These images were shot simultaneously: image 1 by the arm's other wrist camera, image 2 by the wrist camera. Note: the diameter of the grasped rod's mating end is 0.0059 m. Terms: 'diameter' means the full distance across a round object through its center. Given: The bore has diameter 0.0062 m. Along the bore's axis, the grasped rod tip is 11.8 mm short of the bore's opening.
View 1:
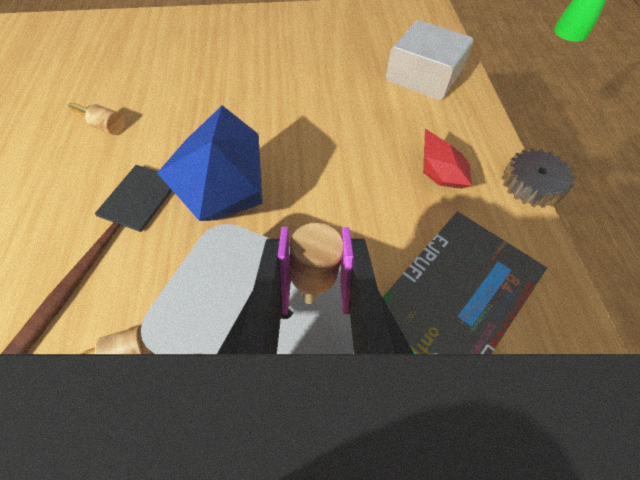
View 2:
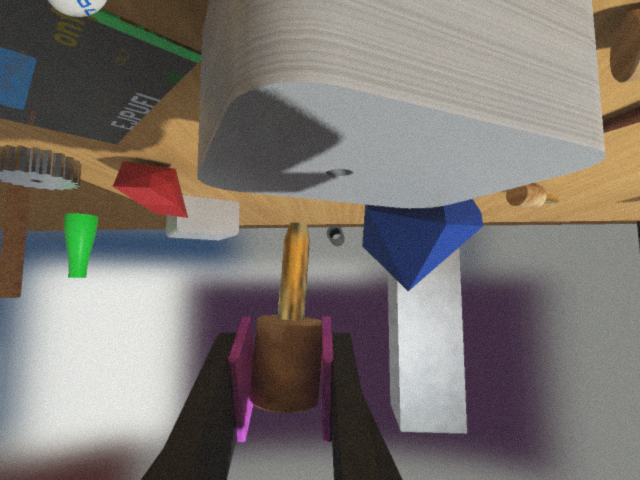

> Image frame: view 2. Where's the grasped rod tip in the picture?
[298, 223]

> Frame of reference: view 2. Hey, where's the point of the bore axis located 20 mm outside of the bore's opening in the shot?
[339, 259]

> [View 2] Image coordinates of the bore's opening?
[339, 173]

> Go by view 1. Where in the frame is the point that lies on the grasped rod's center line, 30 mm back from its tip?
[315, 260]

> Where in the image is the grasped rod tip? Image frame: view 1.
[309, 299]

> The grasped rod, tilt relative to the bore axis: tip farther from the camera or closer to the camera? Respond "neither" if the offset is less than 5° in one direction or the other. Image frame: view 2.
neither

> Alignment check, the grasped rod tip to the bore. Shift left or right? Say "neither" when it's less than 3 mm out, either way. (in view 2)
right

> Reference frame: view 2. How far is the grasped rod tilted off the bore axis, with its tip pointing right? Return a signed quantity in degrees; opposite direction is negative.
4.2

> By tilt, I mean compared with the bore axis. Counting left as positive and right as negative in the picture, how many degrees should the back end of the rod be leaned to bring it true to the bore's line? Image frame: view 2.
-4.2°

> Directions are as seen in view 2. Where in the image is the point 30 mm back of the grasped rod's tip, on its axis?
[287, 358]

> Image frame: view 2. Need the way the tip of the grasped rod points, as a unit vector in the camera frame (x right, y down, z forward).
[0.07, -0.99, 0.11]

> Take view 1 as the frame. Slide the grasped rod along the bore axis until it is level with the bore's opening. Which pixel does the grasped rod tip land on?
[309, 310]

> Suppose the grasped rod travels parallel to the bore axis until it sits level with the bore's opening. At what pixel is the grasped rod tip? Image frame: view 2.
[298, 173]

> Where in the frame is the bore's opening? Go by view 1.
[285, 311]
